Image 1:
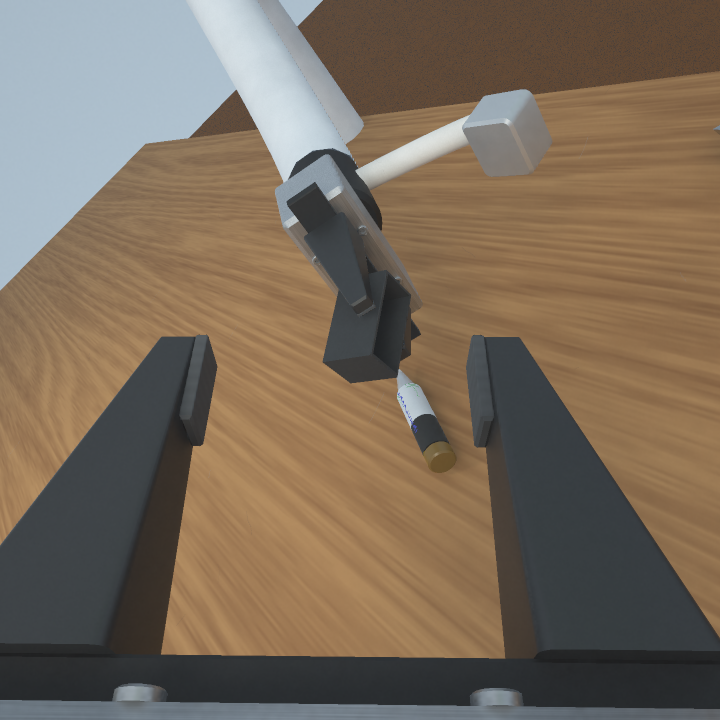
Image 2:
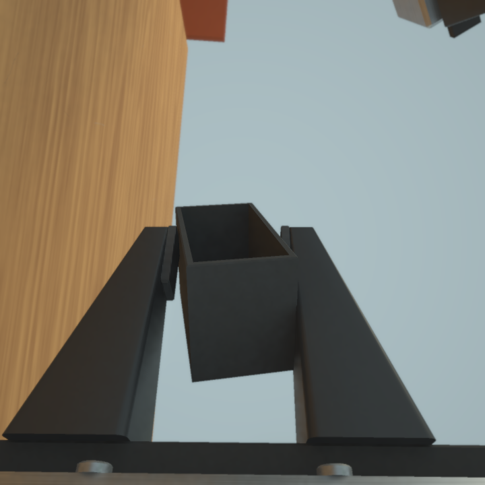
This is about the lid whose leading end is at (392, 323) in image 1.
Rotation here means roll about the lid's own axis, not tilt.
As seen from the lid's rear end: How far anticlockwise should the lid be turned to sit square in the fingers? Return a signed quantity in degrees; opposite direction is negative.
12
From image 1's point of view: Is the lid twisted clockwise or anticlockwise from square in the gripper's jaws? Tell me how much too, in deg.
Anticlockwise, 12 degrees
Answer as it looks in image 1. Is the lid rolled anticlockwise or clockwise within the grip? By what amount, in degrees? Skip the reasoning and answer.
Anticlockwise, 12 degrees
